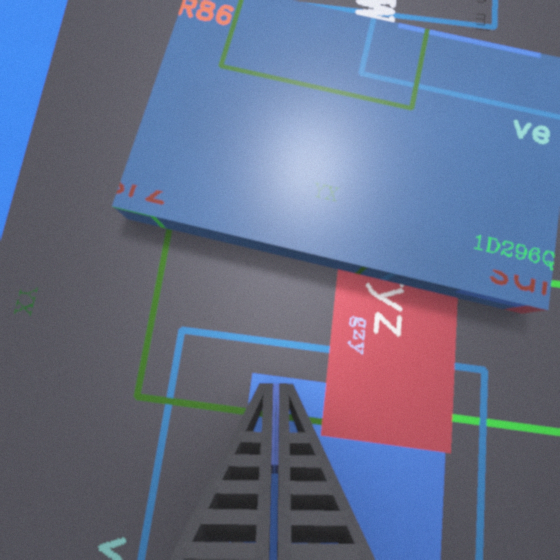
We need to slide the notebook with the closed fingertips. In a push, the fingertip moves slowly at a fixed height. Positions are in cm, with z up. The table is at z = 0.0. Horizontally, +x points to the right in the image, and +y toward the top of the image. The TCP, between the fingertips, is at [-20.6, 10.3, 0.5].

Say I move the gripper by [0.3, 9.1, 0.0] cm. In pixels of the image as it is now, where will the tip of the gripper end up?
[285, 123]

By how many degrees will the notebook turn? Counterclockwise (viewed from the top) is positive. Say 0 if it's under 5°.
-24
